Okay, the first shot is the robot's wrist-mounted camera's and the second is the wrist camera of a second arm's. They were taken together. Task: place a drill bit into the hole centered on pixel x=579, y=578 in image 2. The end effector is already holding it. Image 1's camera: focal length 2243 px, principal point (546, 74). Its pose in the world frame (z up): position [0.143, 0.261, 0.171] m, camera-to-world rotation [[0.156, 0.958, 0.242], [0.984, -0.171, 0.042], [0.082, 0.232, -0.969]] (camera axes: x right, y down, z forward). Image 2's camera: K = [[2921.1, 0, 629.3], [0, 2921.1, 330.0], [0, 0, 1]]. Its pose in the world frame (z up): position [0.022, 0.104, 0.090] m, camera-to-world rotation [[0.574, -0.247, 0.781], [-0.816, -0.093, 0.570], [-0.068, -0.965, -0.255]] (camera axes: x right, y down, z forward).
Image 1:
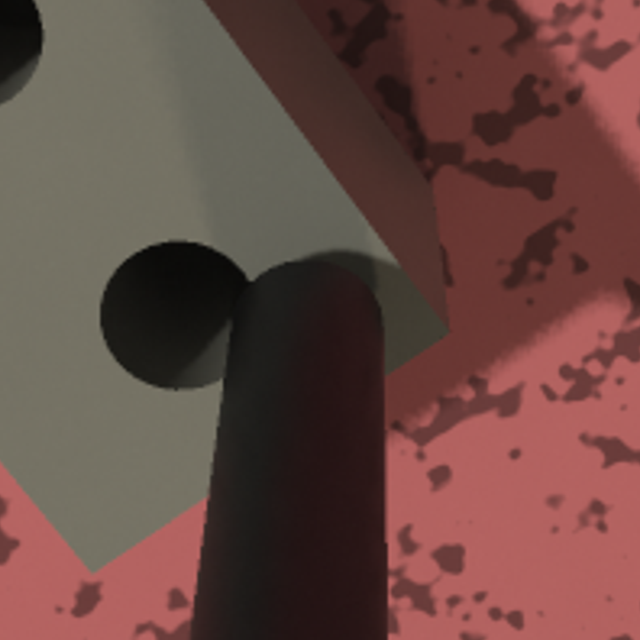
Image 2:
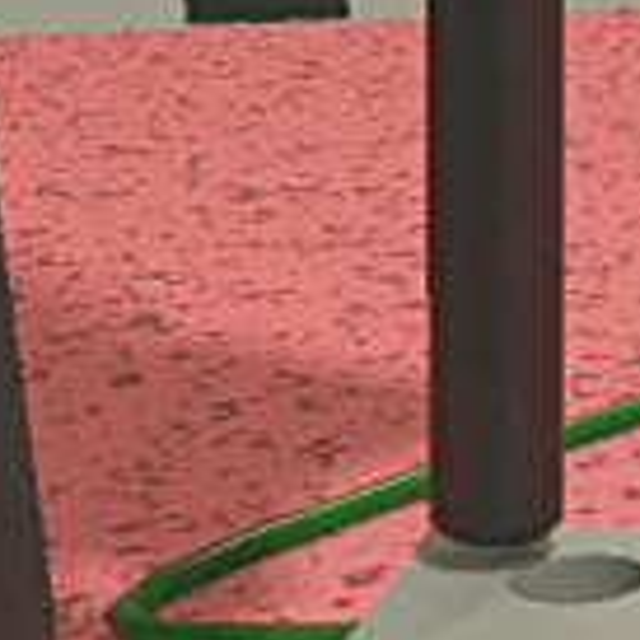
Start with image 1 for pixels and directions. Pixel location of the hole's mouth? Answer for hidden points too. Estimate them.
(179, 316)
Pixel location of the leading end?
(308, 322)
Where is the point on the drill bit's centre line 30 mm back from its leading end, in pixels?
(295, 535)
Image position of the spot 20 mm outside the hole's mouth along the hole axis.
(156, 419)
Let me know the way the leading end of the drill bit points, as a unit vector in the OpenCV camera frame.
[-0.07, -0.33, 0.94]
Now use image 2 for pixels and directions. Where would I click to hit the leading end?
(496, 532)
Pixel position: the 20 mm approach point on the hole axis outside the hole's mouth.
(561, 336)
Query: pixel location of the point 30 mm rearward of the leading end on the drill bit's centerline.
(495, 167)
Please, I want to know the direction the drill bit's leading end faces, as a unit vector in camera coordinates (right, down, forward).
[-0.01, 0.98, 0.19]
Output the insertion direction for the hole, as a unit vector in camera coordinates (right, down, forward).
[0.07, 0.96, 0.26]
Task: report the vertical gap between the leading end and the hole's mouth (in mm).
2.1 mm
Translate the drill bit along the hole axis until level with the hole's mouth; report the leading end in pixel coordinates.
(498, 556)
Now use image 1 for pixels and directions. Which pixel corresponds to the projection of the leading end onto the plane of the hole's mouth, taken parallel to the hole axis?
(308, 313)
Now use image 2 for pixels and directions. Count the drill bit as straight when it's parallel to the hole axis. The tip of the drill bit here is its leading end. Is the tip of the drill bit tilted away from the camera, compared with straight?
No
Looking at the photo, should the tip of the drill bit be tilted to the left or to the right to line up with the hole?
To the right.
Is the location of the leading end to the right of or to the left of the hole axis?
Left
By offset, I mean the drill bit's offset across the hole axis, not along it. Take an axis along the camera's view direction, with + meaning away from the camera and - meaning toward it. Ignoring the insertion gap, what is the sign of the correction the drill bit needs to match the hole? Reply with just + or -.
-
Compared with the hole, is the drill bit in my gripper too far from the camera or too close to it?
It's too far from the camera.
